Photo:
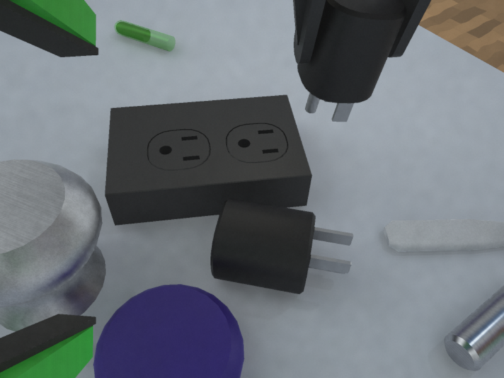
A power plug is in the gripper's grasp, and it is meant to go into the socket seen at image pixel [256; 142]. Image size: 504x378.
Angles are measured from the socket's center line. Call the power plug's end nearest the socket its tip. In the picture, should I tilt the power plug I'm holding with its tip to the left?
No

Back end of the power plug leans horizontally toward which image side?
Right

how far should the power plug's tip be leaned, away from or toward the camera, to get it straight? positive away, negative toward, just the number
+2.4°

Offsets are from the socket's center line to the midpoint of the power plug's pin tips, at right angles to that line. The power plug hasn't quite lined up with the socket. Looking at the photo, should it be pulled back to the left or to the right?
It should be pulled back to the left.

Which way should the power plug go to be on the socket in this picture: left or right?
left
